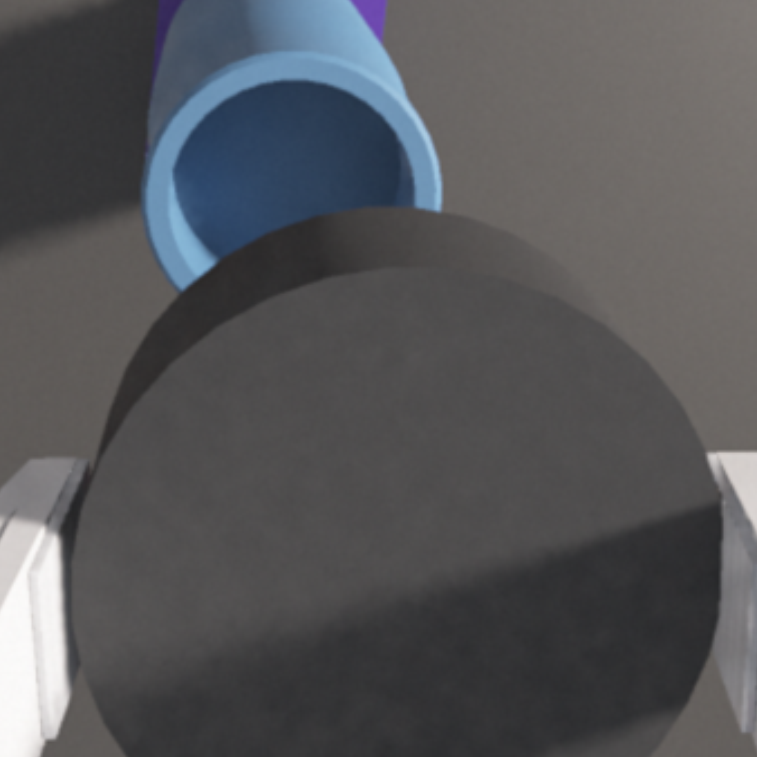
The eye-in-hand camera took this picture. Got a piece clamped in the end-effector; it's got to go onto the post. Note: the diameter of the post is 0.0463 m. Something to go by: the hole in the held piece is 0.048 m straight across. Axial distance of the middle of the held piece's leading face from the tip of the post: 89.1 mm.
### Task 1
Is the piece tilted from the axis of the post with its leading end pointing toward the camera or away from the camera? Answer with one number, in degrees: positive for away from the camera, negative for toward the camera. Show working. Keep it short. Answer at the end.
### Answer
If it were straight, the piece would be seen about 27° from end-on
It's seen about 25° from end-on
Its tail end leans 27 - 25 = 2° toward the camera, so its leading end points away from the camera
=> 2
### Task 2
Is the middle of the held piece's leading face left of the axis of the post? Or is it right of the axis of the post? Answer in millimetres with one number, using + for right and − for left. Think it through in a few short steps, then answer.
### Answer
Leading end at (383, 477), post at (293, 200)
Gap along the axis ≈ 89.1 mm
Pushed straight on, it lands at (318, 212)
Its miss has a component of 22.3 px right
Scale that way ≈ 6.52 px/mm
Offset = 22.3 / 6.52 = 3.4 mm
=> 3.4
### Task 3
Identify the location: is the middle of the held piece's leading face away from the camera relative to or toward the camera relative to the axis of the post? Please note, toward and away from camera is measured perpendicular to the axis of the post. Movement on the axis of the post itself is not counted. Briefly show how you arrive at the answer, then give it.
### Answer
Leading end at (383, 477), post at (293, 200)
Gap along the axis ≈ 89.1 mm
Pushed straight on, it lands at (318, 212)
Its miss has a component of 16.6 px away from the camera
Scale that way ≈ 6.26 px/mm
Offset = 16.6 / 6.26 = 2.7 mm
=> away
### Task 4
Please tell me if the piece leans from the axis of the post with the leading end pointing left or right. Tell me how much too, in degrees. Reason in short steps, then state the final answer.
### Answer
Leading end at (383, 477)
10 mm back along its center line: (394, 527)
If it were straight, that would be at (396, 531)
The difference has a component of 1.9 px left
At about 11.78 px/mm, that's 1.9 / 11.78 = 0.2 mm
Its tail end leans asin(0.2 / 10) = 1° that way, so its leading end points right
=> 1 degree right
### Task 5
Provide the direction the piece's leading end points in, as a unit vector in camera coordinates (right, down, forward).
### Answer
[-0.10, -0.17, 0.98]
